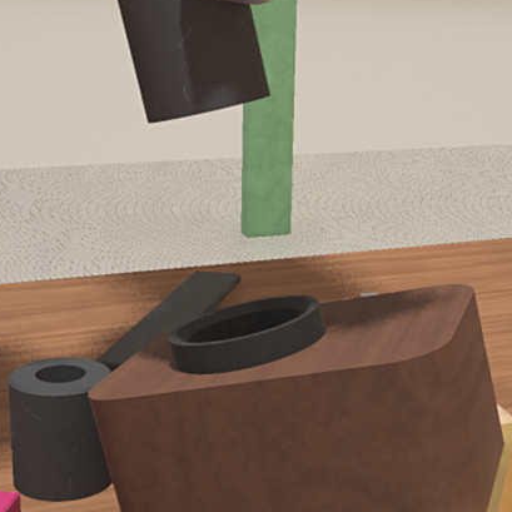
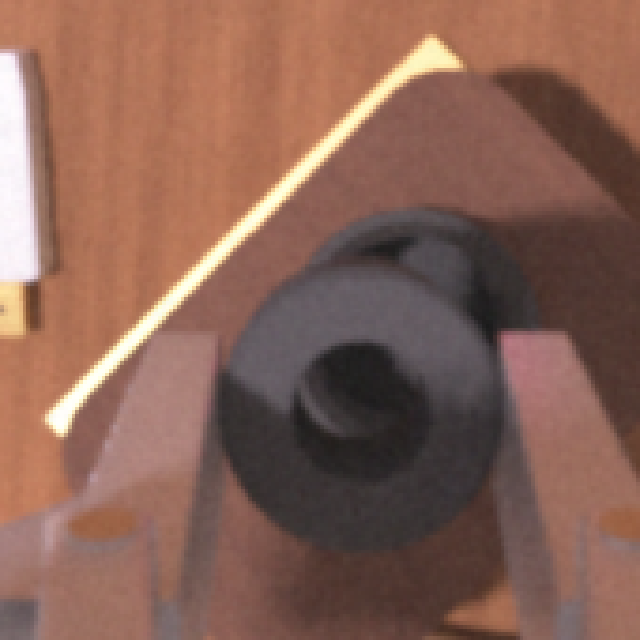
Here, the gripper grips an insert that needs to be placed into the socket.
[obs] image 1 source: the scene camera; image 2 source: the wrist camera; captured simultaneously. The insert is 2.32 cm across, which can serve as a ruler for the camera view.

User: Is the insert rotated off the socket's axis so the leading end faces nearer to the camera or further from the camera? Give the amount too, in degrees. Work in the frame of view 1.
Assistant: 0°
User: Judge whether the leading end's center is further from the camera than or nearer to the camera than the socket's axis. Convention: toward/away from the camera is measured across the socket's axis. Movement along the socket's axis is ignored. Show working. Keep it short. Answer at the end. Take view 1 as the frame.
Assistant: Leading end at (209, 109), socket at (243, 319)
Gap along the axis ≈ 41.7 mm
Pushed straight in, it lands at (261, 322)
Its miss has a component of 7.6 px nearer to the camera
Scale that way ≈ 1.16 px/mm
Offset = 7.6 / 1.16 = 6.6 mm
Answer: nearer
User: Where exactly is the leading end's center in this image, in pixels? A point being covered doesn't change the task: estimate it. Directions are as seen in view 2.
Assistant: (357, 377)
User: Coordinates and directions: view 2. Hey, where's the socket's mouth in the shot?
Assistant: (412, 338)
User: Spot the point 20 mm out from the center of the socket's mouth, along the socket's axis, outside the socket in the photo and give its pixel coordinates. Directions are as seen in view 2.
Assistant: (421, 353)
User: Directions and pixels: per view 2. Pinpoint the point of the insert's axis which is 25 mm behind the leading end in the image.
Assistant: (360, 409)
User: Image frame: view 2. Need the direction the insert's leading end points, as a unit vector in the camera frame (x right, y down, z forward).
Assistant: [0.00, 0.02, 1.00]
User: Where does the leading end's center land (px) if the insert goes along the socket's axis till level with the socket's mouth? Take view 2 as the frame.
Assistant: (351, 342)
